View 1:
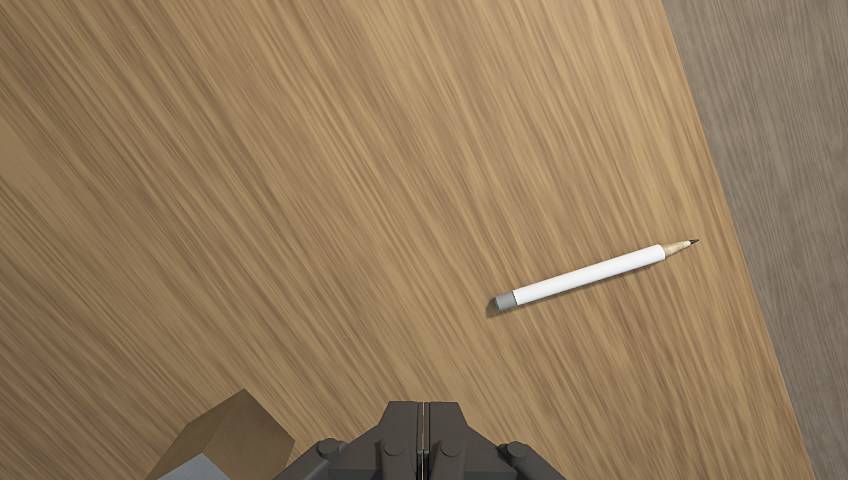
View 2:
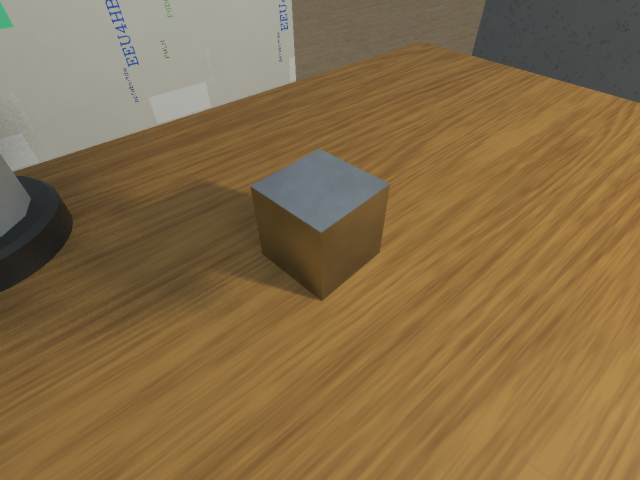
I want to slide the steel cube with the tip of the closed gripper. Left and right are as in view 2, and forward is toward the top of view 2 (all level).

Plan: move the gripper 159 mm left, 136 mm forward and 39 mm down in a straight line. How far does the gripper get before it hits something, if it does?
All the way
